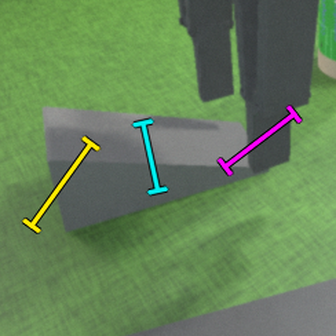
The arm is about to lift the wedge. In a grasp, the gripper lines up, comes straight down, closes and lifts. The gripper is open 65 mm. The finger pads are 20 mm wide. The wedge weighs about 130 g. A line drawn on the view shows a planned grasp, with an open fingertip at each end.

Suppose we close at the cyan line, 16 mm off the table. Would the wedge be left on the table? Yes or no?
No
